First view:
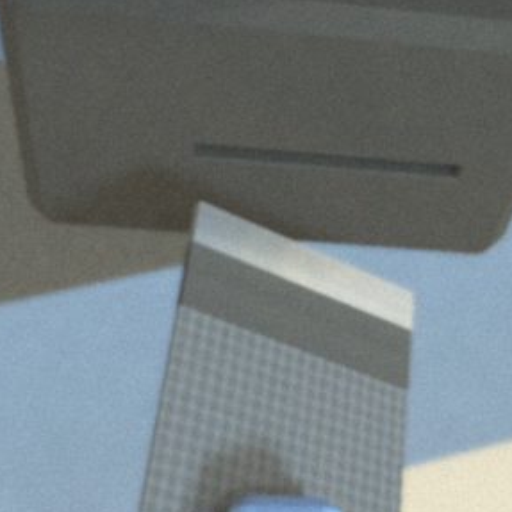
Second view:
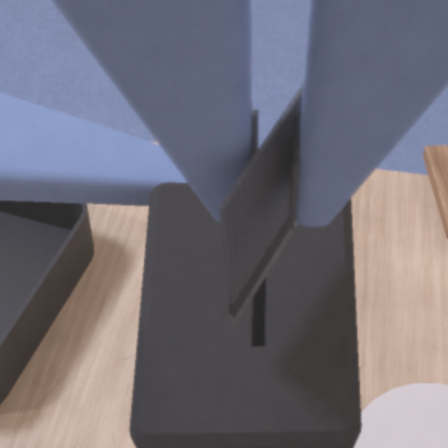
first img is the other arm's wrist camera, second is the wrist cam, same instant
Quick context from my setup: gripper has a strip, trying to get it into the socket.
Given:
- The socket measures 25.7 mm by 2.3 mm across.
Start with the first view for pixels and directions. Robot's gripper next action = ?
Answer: Tilt the strip's tail end 3° right, pivoting on its tip. Roll it 30° counterclockwise, as seen from its tail end. Move the strip 1 mm right and 2 mm closer to the camera. Then slide it straight in.

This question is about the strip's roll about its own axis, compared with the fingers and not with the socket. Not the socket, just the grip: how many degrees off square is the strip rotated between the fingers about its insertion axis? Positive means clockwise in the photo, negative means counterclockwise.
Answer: 28°

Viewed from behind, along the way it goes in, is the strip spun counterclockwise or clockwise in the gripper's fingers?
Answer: clockwise

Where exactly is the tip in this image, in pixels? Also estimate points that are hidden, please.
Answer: (309, 251)

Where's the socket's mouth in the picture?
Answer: (328, 162)

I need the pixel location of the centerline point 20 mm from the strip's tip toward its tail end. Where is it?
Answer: (285, 463)

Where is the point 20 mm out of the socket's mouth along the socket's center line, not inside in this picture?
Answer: (321, 356)

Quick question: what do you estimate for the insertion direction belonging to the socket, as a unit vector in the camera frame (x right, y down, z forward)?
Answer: [-0.01, -0.79, 0.61]

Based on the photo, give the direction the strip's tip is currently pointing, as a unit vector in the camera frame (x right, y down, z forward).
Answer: [0.05, -0.78, 0.62]

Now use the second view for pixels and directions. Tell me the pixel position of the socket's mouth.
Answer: (259, 278)

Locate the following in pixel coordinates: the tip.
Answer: (269, 264)

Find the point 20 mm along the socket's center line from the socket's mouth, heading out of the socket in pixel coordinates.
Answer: (260, 228)

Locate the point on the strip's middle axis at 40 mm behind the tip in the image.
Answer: (272, 151)

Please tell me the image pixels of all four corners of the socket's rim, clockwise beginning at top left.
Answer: (254, 215), (266, 216), (265, 345), (252, 345)

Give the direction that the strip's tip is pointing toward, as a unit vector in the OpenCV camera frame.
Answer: [-0.09, 0.43, 0.90]

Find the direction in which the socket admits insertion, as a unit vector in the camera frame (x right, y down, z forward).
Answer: [-0.10, 0.48, 0.87]

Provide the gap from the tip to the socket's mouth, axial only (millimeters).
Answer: 9 mm

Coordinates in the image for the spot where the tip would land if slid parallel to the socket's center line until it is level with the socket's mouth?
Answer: (269, 284)

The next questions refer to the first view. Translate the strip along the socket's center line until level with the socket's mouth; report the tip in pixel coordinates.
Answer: (313, 171)

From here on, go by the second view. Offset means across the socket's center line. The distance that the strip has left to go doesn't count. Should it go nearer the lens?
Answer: No

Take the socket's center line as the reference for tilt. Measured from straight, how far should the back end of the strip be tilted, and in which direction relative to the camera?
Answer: 3°, away from the camera
